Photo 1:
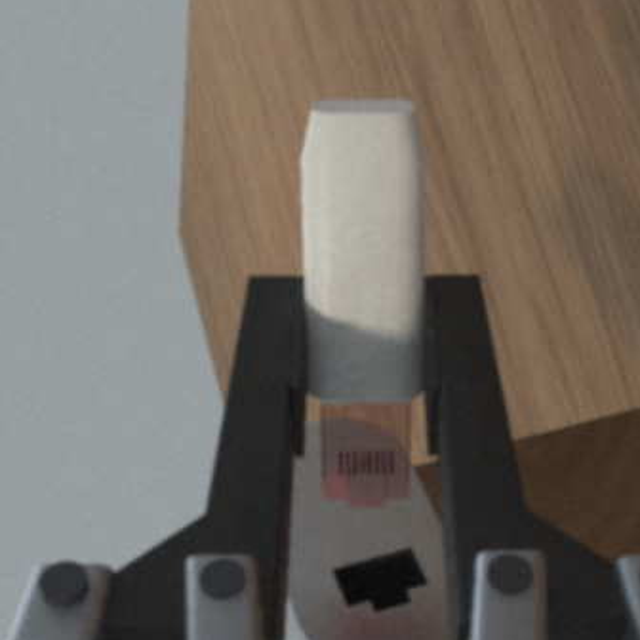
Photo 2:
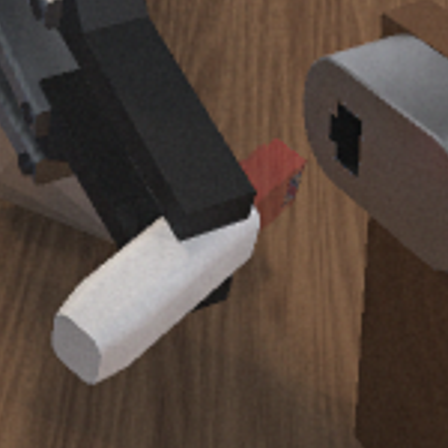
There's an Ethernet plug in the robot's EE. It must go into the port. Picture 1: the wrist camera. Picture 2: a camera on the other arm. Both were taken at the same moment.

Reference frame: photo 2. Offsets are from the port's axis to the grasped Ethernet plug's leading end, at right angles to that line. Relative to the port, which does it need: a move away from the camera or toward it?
away
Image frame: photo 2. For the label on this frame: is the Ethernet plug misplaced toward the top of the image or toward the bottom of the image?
Bottom
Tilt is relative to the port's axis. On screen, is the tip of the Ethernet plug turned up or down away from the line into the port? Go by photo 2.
up
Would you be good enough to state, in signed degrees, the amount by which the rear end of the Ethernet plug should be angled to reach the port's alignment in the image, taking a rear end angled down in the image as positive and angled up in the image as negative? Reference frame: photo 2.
-17°
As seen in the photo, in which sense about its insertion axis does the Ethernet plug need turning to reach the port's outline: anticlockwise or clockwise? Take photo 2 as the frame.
anticlockwise
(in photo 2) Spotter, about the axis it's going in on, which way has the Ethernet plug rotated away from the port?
Clockwise
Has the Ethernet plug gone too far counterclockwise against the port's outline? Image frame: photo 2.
No
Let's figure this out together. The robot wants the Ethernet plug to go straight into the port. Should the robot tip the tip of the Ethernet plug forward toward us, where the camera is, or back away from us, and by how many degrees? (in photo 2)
Forward toward us, 11 degrees.
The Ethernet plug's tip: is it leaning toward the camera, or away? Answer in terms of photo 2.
away
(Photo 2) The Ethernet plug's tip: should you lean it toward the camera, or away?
toward
